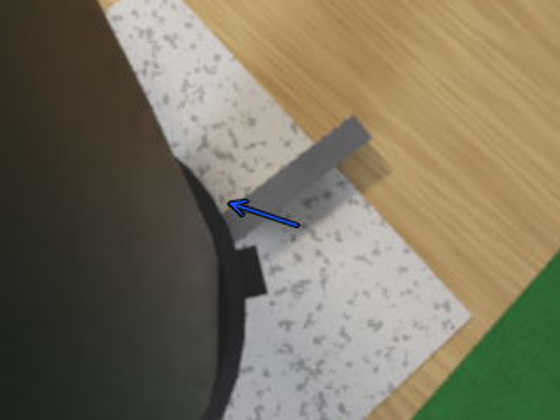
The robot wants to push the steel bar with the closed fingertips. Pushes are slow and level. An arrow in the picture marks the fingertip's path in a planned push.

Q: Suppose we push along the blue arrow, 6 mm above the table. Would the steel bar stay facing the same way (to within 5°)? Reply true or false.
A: false

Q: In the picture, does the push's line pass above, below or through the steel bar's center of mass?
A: Below it

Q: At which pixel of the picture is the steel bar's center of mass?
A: (274, 193)

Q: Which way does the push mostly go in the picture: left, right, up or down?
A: left
